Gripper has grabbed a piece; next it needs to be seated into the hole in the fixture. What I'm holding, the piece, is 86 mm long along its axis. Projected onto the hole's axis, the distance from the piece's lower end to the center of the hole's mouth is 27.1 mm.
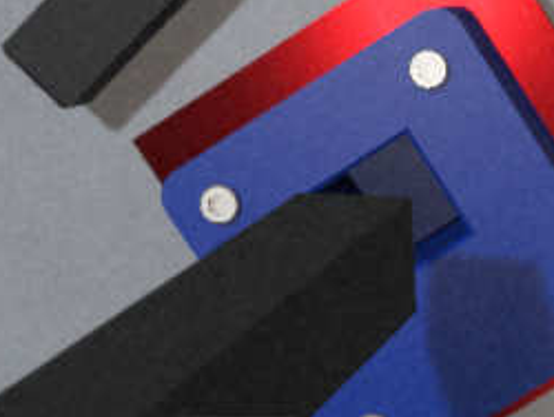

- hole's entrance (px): [389, 214]
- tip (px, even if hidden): [359, 250]
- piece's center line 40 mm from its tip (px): [191, 389]
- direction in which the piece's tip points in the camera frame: [0.20, -0.31, 0.93]
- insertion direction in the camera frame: [-0.01, -0.19, 0.98]
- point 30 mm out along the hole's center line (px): [358, 252]
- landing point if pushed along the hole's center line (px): [387, 216]

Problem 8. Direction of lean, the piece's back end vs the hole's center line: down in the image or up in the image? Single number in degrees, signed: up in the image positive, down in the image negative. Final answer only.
-7.4

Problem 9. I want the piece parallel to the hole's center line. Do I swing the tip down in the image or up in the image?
down

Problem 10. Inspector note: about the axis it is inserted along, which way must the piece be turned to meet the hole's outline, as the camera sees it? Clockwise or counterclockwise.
counterclockwise

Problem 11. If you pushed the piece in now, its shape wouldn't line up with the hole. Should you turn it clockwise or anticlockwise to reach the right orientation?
Turn it anticlockwise.
